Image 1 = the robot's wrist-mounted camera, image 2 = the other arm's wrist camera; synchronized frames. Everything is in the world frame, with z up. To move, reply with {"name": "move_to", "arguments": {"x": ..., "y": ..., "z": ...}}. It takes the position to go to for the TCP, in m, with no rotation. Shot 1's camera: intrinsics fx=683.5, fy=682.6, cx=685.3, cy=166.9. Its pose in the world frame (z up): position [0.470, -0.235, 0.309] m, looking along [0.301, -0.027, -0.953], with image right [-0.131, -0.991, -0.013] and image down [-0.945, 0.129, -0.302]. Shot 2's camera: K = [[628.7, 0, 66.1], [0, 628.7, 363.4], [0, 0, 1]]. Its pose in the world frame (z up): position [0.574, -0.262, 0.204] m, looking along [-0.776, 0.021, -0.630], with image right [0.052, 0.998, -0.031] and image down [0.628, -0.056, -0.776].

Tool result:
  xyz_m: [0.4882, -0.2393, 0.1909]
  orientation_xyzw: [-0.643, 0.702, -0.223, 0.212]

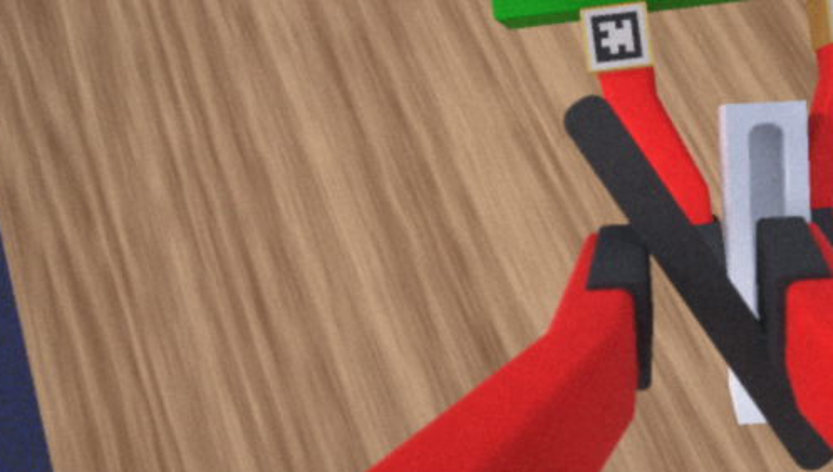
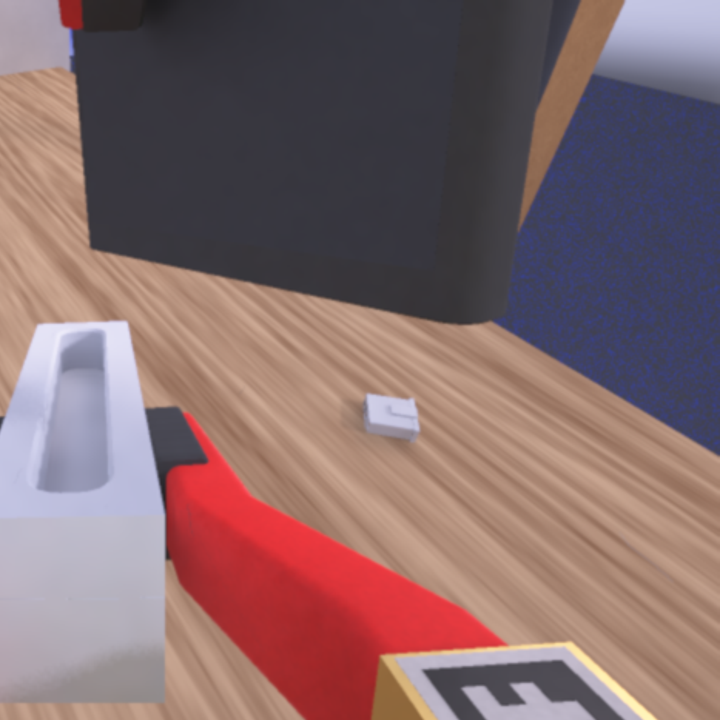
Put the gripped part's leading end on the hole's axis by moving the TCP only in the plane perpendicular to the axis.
{"name": "move_to", "arguments": {"x": 0.4782, "y": -0.2615, "z": 0.1870}}
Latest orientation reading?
[-0.643, 0.702, -0.223, 0.212]
